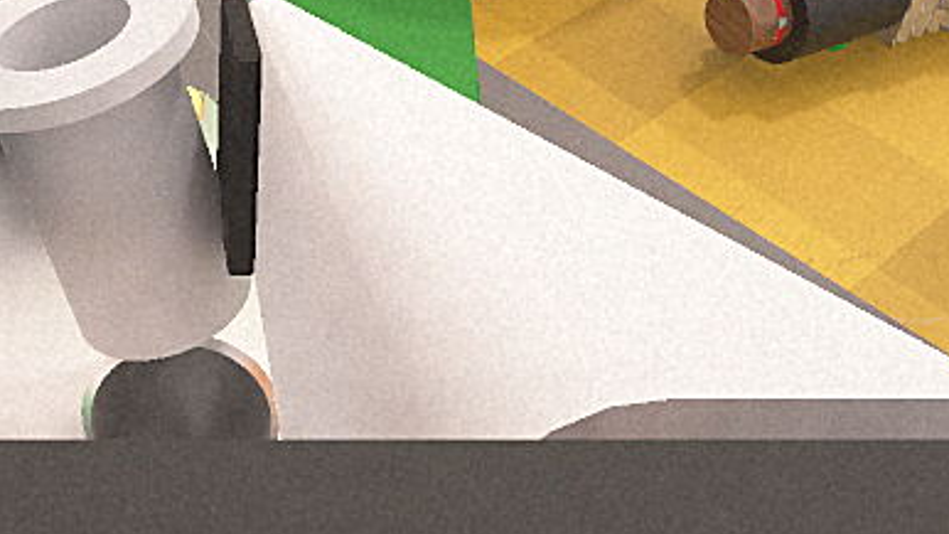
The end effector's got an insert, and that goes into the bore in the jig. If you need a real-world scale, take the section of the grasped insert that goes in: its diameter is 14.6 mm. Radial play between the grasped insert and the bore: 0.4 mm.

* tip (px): (164, 298)
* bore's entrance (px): (181, 410)
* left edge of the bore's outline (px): (90, 405)
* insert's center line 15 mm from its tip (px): (107, 148)
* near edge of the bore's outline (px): (178, 488)
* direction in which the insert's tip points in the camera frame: [0.31, 0.81, 0.49]
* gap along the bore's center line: 11.8 mm
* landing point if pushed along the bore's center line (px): (161, 387)
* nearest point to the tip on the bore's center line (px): (185, 321)
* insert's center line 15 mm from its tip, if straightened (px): (168, 166)
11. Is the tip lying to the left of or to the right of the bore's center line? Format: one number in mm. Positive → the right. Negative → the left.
-1.8
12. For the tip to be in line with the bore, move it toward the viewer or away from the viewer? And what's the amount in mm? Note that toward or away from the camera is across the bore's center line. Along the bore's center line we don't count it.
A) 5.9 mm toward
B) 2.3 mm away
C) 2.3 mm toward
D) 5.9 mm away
C
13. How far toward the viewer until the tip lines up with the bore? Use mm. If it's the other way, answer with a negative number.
2.3
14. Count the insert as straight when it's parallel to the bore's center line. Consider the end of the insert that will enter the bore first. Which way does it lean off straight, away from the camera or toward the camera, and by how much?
Toward the camera, 11°
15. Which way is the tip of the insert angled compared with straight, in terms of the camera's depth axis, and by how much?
Toward the camera, 11°
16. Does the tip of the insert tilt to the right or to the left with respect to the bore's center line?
right
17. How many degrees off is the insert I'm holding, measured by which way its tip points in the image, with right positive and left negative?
19°
